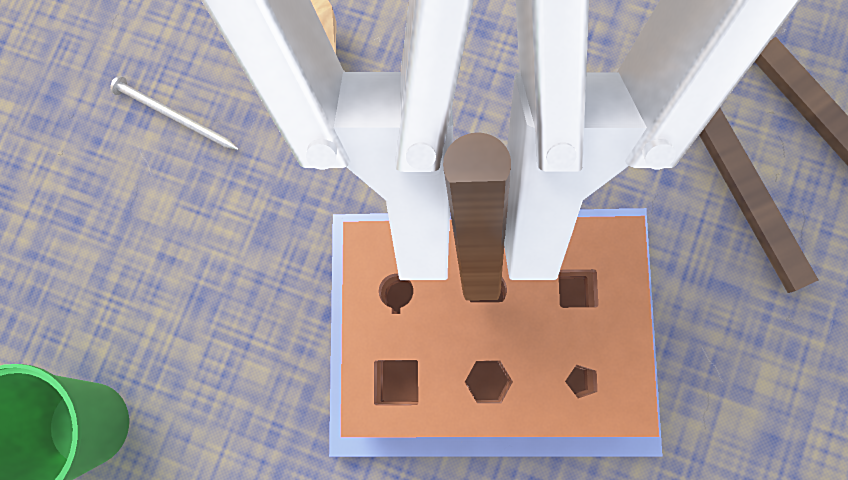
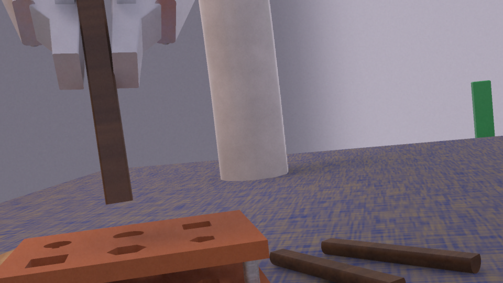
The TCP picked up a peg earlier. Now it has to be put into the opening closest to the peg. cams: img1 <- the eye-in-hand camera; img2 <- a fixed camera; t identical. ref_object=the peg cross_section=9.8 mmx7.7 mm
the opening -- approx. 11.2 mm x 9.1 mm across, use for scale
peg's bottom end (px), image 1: [481, 289]
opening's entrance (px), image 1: [486, 289]
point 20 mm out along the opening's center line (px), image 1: [489, 281]
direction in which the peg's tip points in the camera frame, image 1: [0.09, 0.29, 0.95]
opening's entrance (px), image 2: [128, 234]
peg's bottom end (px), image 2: [119, 202]
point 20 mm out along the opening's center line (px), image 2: [121, 180]
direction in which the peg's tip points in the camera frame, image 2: [0.15, 0.99, -0.04]
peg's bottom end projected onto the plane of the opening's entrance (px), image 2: [123, 235]
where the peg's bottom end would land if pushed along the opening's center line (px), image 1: [480, 294]
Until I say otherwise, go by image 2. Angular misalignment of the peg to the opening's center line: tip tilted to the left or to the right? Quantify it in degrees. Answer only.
1 degree right
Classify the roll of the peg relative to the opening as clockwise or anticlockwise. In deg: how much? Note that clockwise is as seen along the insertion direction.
0 degrees
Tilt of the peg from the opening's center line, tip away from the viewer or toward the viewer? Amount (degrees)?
7 degrees toward
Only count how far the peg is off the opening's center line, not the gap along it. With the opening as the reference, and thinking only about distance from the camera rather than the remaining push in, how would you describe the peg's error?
Closer to the camera than the target
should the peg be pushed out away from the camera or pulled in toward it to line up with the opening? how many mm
pushed out away from the camera, 1.1 mm
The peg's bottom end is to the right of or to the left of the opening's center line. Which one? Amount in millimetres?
1.8 mm left
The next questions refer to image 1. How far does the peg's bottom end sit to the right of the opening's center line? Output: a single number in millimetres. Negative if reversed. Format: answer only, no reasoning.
-1.7
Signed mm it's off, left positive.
1.7 mm
